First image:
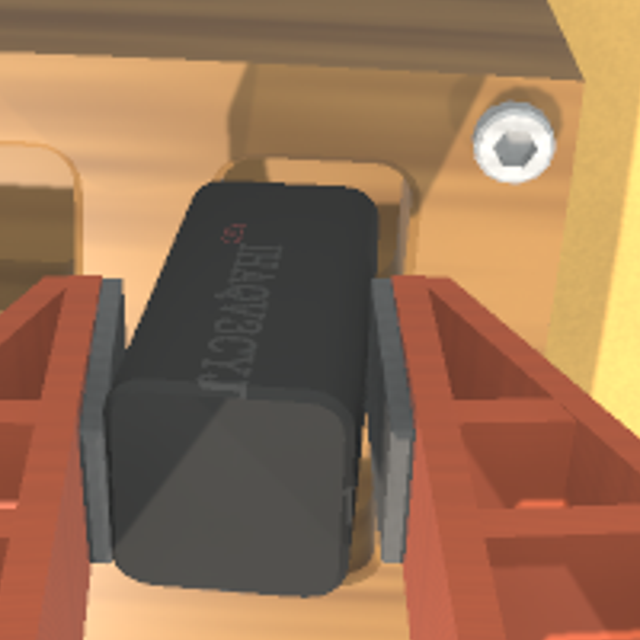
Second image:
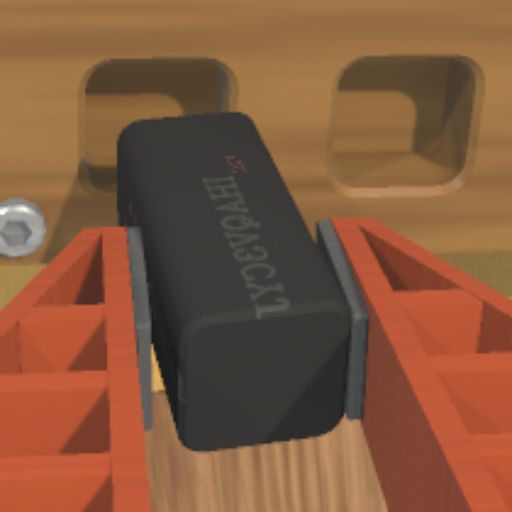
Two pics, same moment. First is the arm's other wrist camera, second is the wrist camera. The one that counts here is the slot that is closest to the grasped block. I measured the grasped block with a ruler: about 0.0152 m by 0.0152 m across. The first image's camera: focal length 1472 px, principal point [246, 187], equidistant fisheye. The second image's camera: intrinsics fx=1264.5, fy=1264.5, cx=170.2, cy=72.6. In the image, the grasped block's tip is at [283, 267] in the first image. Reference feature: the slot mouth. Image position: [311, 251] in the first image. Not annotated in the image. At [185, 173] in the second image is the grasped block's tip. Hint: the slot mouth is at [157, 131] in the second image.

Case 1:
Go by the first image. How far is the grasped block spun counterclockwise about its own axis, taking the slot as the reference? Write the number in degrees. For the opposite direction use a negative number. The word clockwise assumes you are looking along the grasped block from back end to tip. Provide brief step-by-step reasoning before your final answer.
Across its tip, its midline runs from [198, 262] to [369, 272]
Matched to the slot, that would run from [198, 260] to [369, 275]
So it's rolled about 2° counterclockwise
So: +2
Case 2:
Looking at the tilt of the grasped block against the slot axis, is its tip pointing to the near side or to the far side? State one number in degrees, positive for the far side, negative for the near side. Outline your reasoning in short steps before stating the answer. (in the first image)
If it were straight, the grasped block would be seen about 29° from end-on
It's seen about 25° from end-on
Its back end leans 29 - 25 = 4° to the near side, so its tip points to the far side
So: +4
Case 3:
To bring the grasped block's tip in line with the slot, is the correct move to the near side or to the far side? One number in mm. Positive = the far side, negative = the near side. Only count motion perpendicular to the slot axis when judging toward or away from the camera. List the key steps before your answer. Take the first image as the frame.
The first image: tip at [283, 267], slot at [311, 251]
The second image: tip at [185, 173], slot at [157, 131]
Let g be the gap along the axis, d the offset away from the first image's camera, and s the offset to the right in the first image
s ≈ -2.3 mm
In the first image it looks 1.4 mm out along the axis: 0.48 g + 0.88 d + 0.02 s = 1.4
In the second image it looks 5.2 mm out along the axis: 0.44 g - 0.88 d - 0.18 s = 5.2
Solving: g = 6.8 mm, d = -2.1 mm
So: +2.1
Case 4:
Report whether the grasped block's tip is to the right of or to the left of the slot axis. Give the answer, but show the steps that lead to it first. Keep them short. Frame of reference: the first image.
Tip at [283, 267], slot at [311, 251]
Gap along the axis ≈ 6.7 mm
Pushed straight in, it lands at [285, 229]
Its miss has a component of 27.3 px left
Scale that way ≈ 11.65 px/mm
Offset = 27.3 / 11.65 = 2.3 mm
So: left
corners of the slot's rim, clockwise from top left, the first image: [219, 160], [415, 169], [398, 336], [214, 327]
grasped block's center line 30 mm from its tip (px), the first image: [235, 460]
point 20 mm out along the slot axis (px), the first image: [311, 378]
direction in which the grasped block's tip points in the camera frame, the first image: [0.12, -0.36, 0.93]
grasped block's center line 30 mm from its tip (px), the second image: [253, 350]
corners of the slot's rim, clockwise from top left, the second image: [85, 65], [232, 64], [225, 194], [84, 197]
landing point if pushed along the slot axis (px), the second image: [178, 146]
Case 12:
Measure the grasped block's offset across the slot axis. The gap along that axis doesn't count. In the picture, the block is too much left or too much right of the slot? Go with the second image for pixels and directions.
Too much right
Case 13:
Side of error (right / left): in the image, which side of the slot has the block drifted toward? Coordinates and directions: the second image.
Right
